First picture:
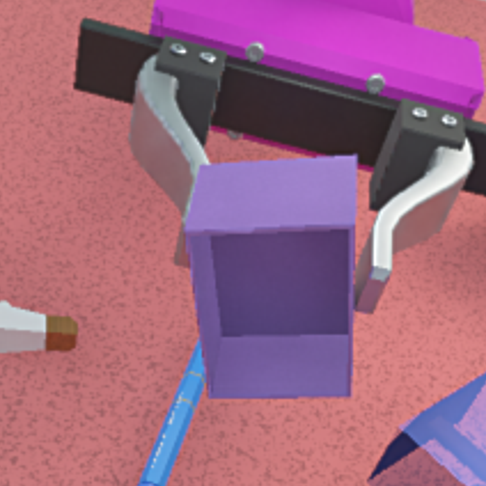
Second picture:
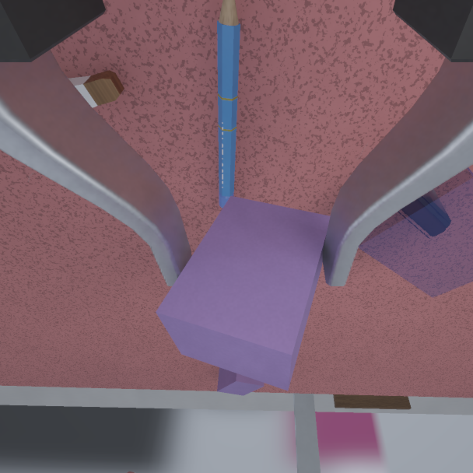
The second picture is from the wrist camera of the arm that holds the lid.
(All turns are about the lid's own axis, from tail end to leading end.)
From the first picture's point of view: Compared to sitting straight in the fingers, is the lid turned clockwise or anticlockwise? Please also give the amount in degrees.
anticlockwise, 18.5°
